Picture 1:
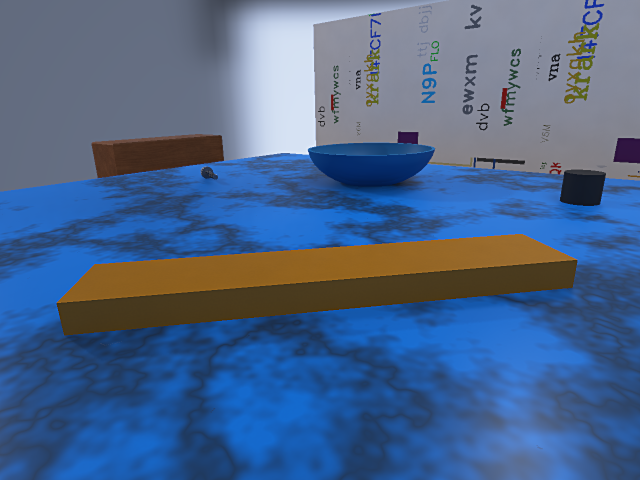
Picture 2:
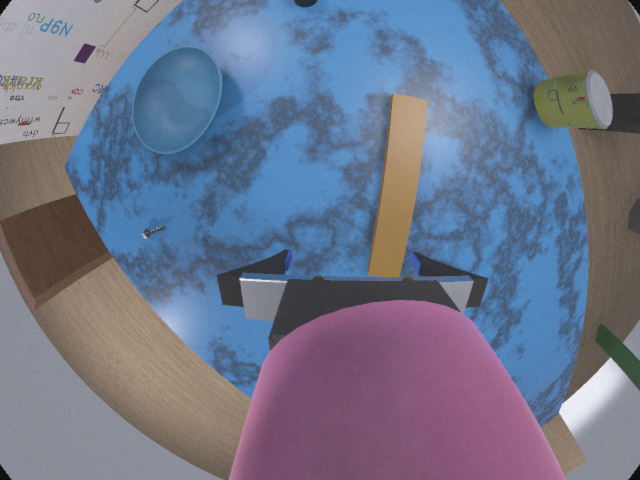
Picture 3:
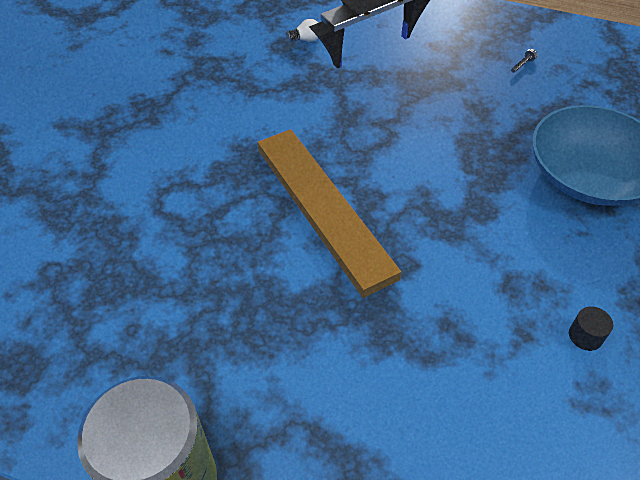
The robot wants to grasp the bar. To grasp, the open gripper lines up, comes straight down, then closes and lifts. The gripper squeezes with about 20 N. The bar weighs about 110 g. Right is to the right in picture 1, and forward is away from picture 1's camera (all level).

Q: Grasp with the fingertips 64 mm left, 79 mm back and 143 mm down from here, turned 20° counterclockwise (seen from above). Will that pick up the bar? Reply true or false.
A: false
